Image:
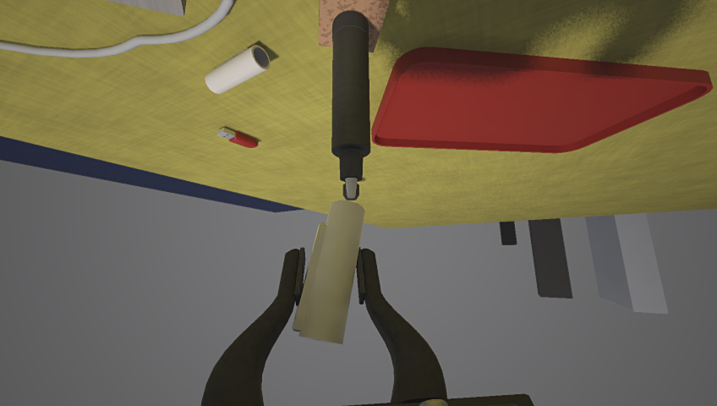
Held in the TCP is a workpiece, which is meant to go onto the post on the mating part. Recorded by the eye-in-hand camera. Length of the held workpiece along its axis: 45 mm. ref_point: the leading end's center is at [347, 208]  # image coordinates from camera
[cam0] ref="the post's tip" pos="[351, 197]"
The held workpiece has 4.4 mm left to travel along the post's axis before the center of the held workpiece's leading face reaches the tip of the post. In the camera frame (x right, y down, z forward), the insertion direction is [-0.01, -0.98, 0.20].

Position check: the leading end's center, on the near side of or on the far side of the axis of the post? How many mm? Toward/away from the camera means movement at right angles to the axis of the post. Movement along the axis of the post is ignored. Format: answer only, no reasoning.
Near side, 0.1 mm
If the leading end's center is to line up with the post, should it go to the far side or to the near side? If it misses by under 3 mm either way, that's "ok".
ok
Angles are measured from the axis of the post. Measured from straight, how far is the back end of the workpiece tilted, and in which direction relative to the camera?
18°, toward the camera
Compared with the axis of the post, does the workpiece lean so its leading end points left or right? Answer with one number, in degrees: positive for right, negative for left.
10
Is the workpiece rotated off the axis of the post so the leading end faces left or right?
Right
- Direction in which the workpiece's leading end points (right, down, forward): [0.16, -0.85, 0.50]
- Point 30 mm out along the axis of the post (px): [351, 279]
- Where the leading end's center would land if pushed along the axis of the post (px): [347, 197]
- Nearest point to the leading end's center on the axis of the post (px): [351, 208]
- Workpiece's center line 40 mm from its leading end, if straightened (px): [347, 322]
